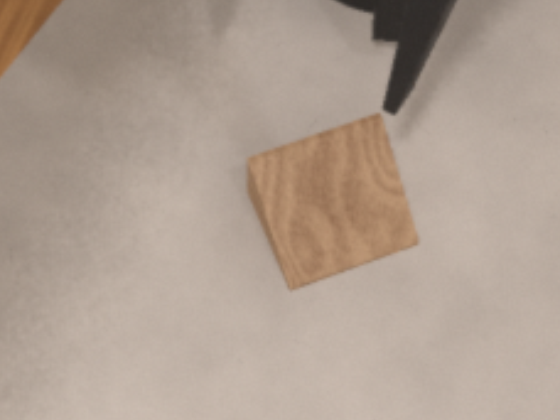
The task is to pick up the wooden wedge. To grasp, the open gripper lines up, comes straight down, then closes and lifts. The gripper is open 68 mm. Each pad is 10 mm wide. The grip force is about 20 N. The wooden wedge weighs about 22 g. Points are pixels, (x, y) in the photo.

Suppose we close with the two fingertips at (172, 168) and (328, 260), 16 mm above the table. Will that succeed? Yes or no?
No
